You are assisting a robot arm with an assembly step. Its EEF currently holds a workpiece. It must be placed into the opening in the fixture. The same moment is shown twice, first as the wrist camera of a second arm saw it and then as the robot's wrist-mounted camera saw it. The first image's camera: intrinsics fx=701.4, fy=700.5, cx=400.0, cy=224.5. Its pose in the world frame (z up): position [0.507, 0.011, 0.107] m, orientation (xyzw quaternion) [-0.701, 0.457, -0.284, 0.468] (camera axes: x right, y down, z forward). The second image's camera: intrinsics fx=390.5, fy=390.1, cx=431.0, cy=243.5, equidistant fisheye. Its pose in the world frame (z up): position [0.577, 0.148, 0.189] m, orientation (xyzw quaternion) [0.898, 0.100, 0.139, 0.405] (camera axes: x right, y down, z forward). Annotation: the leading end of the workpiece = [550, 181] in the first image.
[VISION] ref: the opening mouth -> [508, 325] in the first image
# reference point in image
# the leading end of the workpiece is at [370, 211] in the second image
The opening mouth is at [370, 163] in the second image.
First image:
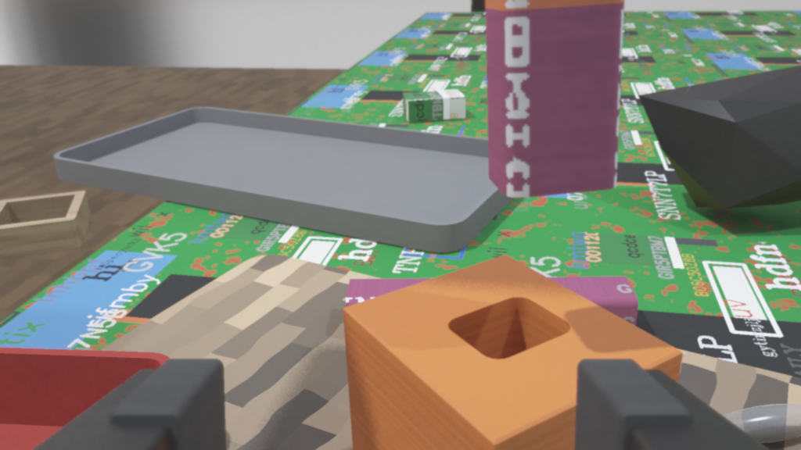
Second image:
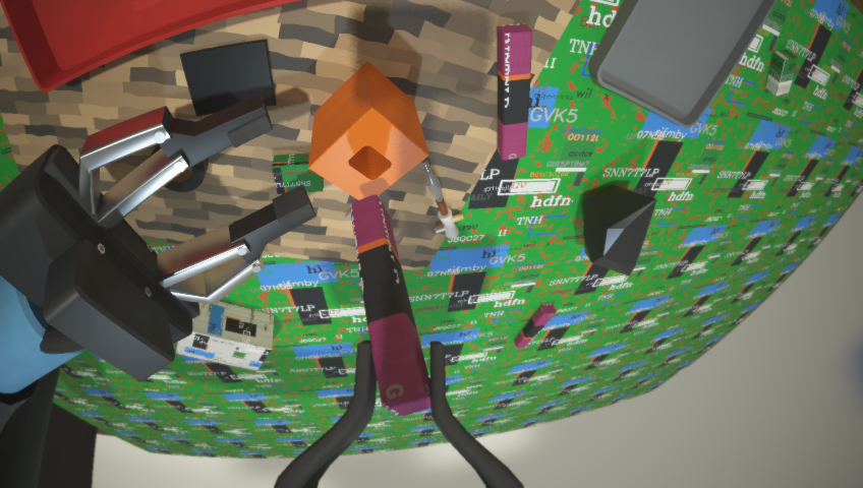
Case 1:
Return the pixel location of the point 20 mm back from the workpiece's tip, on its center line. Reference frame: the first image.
[551, 45]
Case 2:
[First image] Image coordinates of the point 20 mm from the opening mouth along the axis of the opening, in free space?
[512, 217]
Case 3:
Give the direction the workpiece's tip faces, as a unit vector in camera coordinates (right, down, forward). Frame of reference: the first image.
[0.06, 0.94, 0.33]
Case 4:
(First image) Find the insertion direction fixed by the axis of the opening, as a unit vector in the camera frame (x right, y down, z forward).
[0.03, 0.92, 0.40]
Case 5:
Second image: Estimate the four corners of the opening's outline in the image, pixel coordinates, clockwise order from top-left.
[345, 162], [367, 143], [394, 164], [372, 181]
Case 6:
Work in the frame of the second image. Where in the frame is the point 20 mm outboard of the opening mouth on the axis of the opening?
[372, 191]
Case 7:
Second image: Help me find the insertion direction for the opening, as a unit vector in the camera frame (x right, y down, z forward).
[-0.17, -0.76, 0.63]
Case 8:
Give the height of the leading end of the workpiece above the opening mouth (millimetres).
26.8 mm
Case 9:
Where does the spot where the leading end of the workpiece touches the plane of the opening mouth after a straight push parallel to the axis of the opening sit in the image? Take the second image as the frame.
[366, 172]
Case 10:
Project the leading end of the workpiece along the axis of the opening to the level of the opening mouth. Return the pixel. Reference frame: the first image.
[541, 333]
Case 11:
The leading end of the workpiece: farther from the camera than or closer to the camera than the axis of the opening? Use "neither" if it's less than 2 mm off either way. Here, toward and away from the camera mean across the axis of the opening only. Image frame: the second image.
Farther
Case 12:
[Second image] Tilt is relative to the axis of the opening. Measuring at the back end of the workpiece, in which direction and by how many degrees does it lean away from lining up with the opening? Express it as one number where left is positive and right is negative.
-3.6°
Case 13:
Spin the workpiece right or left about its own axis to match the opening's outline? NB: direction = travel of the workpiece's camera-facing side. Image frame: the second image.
Left
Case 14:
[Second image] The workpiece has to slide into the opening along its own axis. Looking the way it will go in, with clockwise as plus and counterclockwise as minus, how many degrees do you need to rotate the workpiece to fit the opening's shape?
-25.0°
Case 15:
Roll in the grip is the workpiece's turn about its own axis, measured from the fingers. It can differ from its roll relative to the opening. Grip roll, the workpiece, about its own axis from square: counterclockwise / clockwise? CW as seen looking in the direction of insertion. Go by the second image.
Counterclockwise
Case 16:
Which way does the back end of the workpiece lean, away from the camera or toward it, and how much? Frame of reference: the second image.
Toward the camera, 2.5 degrees.
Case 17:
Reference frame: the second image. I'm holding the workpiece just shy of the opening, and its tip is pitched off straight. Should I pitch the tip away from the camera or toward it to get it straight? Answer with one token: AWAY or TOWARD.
TOWARD
